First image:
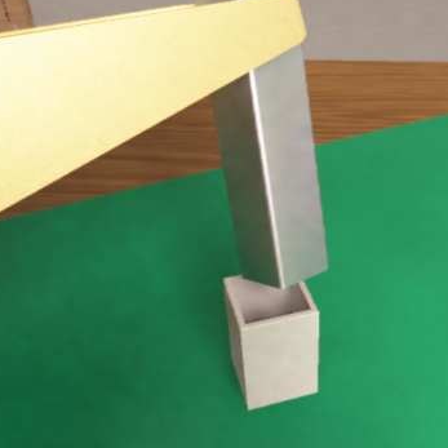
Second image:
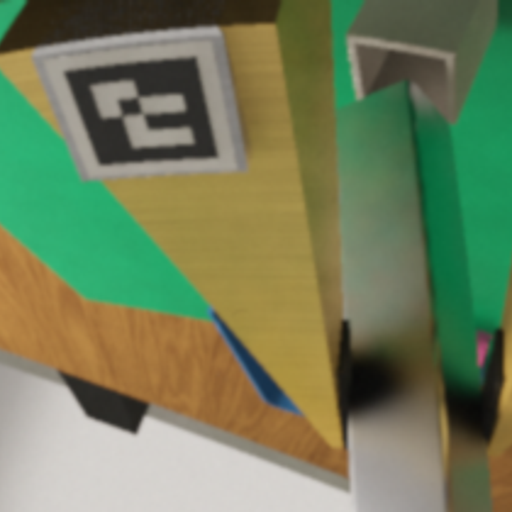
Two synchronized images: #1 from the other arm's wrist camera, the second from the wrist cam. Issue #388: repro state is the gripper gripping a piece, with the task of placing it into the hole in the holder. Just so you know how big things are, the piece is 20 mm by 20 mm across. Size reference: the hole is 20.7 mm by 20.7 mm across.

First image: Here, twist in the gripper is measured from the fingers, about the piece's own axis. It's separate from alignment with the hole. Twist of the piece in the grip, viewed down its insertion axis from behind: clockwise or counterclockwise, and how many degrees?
Counterclockwise 30°
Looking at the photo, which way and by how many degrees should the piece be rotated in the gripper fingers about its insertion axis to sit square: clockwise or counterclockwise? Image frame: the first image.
clockwise, 30°
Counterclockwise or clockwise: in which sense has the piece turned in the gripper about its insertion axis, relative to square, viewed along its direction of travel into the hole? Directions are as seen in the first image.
Counterclockwise
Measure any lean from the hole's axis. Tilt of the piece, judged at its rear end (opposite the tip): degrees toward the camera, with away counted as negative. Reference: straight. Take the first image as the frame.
-22°
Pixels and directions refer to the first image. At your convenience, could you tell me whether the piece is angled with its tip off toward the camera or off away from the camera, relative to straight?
Toward
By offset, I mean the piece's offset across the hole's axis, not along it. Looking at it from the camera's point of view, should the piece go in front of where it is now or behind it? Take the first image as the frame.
front
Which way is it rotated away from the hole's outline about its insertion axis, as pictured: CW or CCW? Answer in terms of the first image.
CCW
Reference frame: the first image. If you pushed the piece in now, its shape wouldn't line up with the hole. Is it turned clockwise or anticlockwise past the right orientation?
It's turned anticlockwise past it.
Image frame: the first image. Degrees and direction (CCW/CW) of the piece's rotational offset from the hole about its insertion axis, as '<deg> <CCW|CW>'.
27 CCW
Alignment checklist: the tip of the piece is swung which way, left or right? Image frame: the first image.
right
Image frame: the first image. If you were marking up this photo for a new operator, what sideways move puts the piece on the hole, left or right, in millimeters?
Left, 5.1 mm
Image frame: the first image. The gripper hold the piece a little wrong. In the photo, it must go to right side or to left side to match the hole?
Left side
